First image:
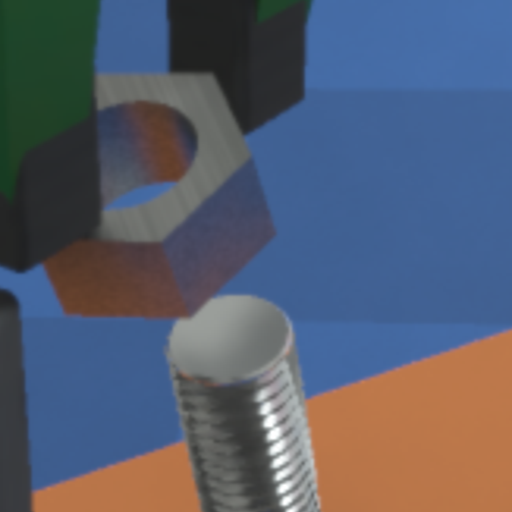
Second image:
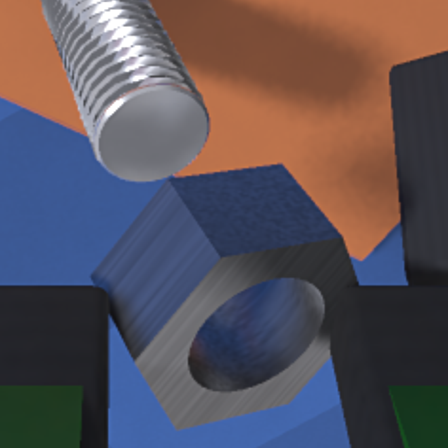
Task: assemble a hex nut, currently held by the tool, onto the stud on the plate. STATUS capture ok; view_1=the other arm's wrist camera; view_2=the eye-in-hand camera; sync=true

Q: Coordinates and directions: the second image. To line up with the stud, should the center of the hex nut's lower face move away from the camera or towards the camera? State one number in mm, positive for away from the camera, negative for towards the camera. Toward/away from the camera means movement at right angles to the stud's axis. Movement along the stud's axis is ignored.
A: -4.3

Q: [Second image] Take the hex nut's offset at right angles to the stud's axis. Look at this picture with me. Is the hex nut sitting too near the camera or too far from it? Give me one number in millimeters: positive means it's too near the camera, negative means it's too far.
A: -4.3 mm

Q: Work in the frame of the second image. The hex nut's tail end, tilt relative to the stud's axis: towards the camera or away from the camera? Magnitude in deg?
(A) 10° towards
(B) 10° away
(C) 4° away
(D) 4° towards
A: C

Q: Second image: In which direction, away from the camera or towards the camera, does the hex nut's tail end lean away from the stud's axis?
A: away

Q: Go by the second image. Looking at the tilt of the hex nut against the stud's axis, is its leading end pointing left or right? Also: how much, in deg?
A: 7° left

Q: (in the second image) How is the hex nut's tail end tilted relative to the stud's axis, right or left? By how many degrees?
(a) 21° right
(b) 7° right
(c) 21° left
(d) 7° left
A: b
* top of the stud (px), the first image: [229, 335]
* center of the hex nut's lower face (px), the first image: [155, 235]
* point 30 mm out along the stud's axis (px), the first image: [168, 7]
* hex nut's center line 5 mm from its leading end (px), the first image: [137, 188]
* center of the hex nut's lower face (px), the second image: [203, 253]
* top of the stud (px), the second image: [153, 136]
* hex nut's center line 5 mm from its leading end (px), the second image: [234, 300]
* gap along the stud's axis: 9.6 mm
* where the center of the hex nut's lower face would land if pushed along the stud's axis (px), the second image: [168, 174]
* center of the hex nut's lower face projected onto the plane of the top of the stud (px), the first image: [175, 329]
